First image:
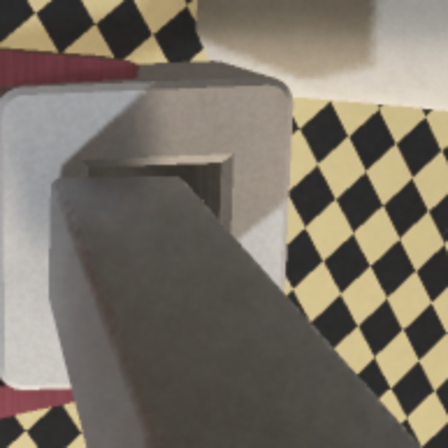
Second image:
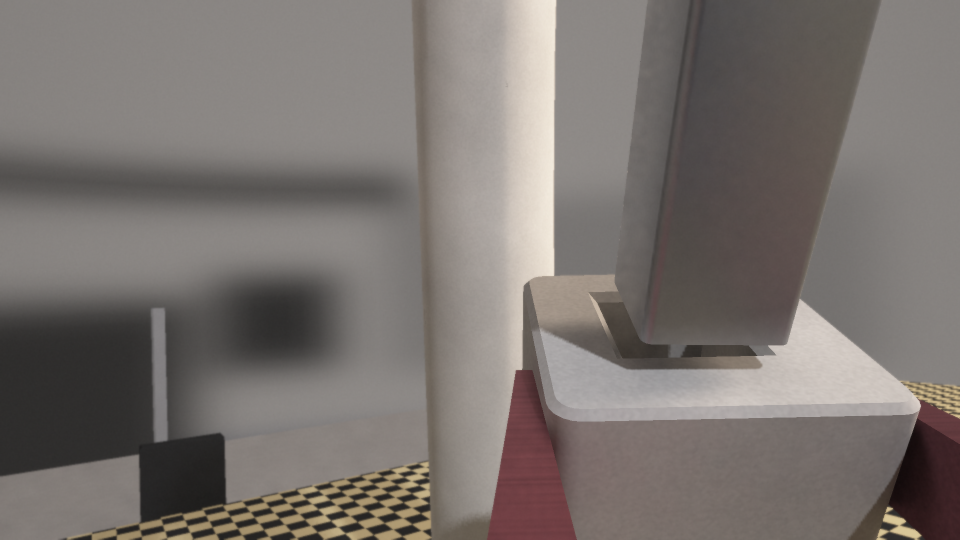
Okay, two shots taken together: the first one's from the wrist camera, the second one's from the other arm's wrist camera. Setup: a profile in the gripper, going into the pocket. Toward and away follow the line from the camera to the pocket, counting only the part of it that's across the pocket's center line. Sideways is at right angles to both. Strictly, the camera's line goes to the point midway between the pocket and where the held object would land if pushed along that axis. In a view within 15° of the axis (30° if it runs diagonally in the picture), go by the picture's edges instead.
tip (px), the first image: [115, 241]
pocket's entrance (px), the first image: [155, 231]
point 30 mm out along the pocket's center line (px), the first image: [199, 274]
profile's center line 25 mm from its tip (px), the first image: [136, 283]
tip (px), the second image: [692, 308]
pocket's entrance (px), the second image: [671, 320]
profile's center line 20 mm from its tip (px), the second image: [717, 178]
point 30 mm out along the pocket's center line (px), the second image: [694, 135]
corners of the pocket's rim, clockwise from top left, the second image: [597, 295], [710, 292], [762, 350], [624, 353]
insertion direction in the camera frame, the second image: [0.02, 0.92, 0.39]
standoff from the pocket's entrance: 5.6 mm
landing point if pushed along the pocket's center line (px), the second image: [688, 341]
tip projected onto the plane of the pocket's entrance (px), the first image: [109, 234]
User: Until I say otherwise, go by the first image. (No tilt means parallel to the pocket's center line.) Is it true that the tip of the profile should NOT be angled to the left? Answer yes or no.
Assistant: no
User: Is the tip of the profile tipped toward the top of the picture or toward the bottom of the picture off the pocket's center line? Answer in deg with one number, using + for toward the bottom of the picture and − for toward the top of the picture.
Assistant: -1
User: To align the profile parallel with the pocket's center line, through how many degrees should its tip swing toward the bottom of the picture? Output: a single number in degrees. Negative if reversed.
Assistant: 1
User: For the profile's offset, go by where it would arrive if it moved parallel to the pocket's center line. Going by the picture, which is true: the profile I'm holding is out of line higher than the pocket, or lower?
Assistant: lower
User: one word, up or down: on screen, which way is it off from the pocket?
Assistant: down
